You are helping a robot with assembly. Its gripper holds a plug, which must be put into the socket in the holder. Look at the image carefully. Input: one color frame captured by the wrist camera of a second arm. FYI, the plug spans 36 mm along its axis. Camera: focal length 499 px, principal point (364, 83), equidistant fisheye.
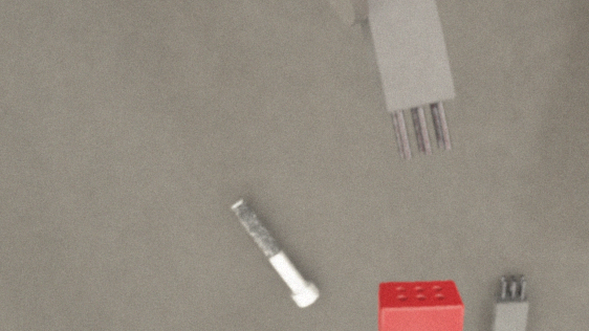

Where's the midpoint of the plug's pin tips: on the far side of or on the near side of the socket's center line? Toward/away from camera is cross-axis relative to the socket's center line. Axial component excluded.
Near side
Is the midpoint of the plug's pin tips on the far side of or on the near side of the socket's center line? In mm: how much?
Near side, 3.2 mm
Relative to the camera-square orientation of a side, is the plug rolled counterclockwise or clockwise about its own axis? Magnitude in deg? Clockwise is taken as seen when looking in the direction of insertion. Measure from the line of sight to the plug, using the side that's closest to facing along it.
Counterclockwise, 15°
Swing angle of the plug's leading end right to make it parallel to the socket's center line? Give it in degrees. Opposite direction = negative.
-12
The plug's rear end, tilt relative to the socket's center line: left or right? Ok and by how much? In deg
Left, 12°
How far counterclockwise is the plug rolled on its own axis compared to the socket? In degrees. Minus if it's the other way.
10
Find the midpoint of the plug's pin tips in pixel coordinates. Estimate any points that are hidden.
(426, 152)
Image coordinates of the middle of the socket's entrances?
(419, 293)
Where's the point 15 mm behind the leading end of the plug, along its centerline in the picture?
(408, 65)
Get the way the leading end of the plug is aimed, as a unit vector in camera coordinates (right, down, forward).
[0.20, 0.98, -0.01]
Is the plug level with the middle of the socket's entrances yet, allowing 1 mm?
No
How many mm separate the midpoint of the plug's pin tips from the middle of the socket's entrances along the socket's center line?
28.0 mm
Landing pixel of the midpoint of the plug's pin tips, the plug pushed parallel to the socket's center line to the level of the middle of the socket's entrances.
(421, 301)
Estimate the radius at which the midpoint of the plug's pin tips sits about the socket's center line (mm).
3.3 mm
